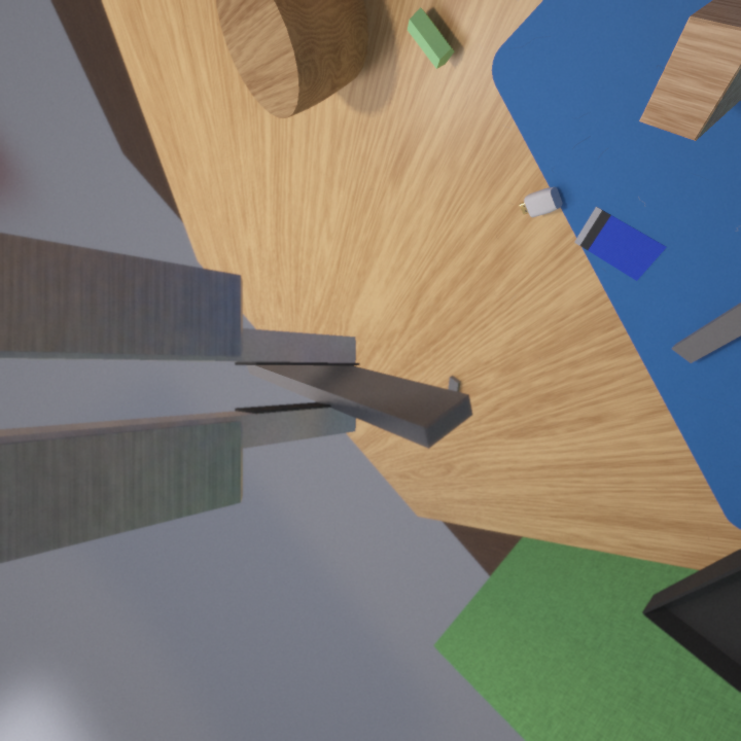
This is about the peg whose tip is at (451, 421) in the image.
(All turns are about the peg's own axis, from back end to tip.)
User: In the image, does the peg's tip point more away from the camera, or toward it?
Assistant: Toward
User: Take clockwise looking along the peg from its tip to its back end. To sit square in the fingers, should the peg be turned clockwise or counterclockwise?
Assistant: Clockwise
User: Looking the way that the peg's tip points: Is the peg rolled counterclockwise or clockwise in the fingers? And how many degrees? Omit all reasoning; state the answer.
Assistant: Clockwise, 25°
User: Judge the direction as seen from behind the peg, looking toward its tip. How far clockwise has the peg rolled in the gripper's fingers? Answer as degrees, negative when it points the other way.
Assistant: +25
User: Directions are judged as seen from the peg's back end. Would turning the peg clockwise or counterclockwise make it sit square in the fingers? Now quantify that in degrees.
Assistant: Counterclockwise, 25°
